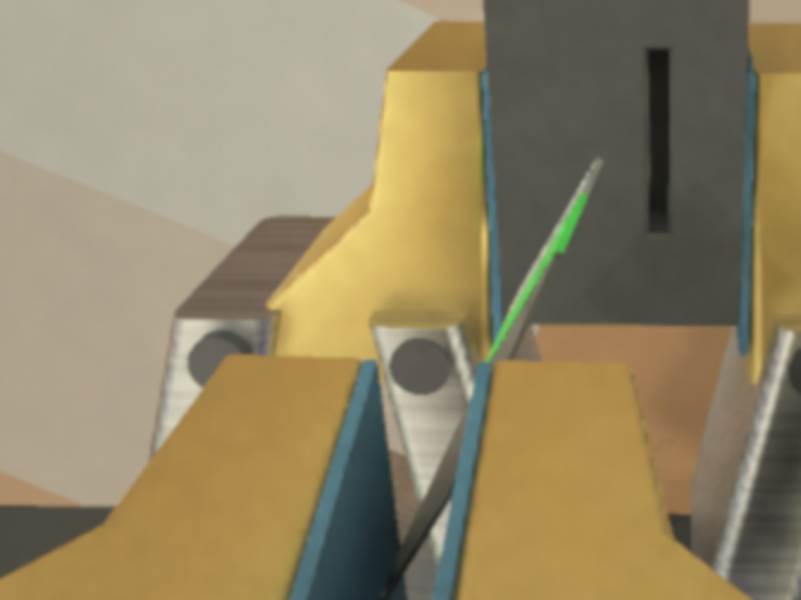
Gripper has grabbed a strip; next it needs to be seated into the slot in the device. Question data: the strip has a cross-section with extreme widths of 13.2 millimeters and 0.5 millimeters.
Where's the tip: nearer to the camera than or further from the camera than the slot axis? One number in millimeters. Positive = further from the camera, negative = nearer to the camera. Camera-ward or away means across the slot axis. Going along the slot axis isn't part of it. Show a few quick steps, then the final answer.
Tip at [560, 227], slot at [658, 146]
Gap along the axis ≈ 6.0 mm
Pushed straight in, it lands at [567, 188]
Its miss has a component of 53.2 px further from the camera
Scale that way ≈ 12.63 px/mm
Offset = 53.2 / 12.63 = 4.2 mm
So: 4.2
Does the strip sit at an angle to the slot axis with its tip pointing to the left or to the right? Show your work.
Tip at [560, 227]
20 mm back along its center line: [461, 441]
If it were straight, that would be at [525, 405]
The difference has a component of 60.9 px to the left
At about 18.73 px/mm, that's 60.9 / 18.73 = 3.3 mm
Its rear end leans asin(3.3 / 20) = 9° that way, so its tip points to the right
So: Right
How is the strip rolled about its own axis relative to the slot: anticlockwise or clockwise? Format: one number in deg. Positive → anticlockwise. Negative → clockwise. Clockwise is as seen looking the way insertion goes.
-27
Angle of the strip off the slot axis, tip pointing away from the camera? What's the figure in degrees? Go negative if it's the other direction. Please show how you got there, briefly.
Tip at [560, 227]
20 mm back along its center line: [461, 441]
If it were straight, that would be at [525, 405]
The difference has a component of 49.2 px further from the camera
At about 15.13 px/mm, that's 49.2 / 15.13 = 3.3 mm
Its rear end leans asin(3.3 / 20) = 9° that way, so its tip points nearer to the camera
So: -9
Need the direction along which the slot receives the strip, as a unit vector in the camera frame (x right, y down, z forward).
[0.02, -0.42, 0.91]
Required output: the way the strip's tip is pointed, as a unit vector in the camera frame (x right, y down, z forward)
[0.20, -0.54, 0.82]
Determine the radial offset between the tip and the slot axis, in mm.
7.4
